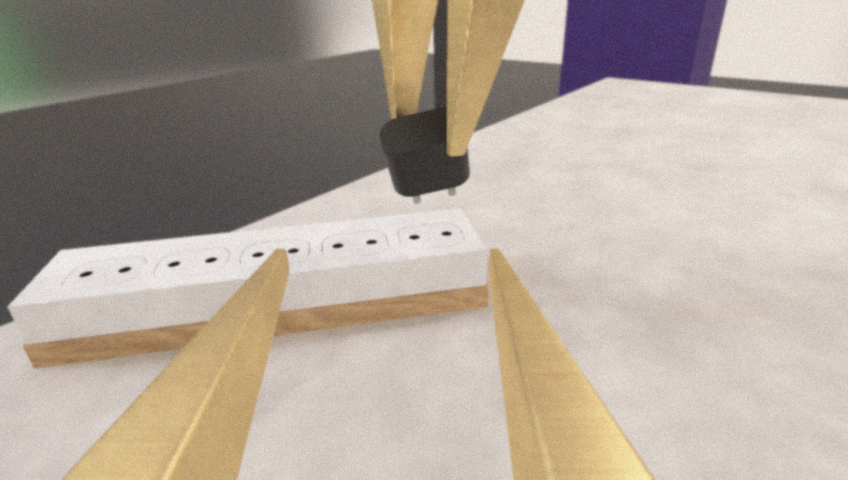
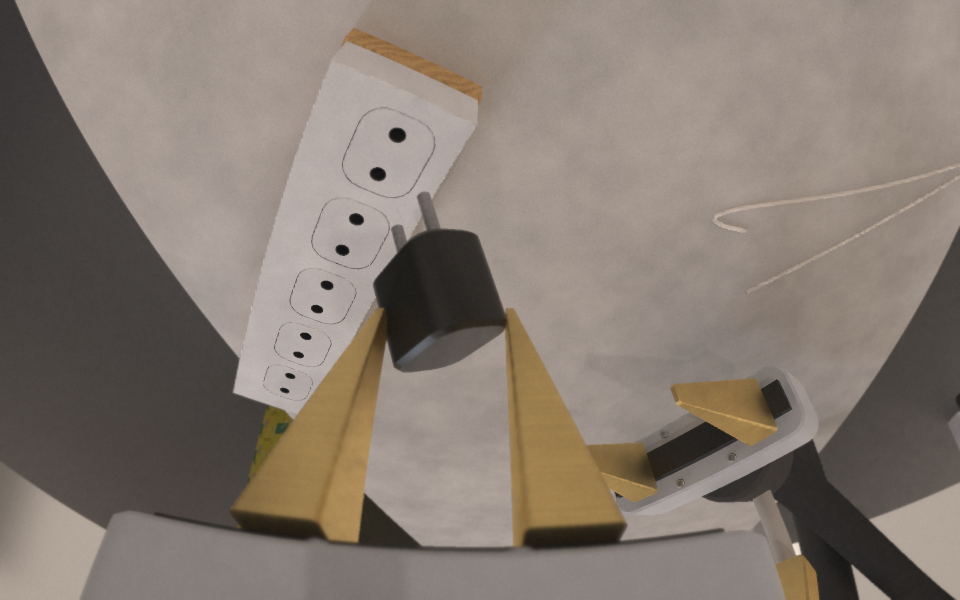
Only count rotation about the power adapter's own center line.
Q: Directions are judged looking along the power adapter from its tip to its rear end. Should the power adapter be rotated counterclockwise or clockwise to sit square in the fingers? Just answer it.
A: clockwise
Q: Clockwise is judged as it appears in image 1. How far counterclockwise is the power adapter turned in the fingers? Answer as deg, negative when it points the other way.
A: -36
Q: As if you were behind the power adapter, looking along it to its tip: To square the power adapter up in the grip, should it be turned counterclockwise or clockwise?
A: counterclockwise
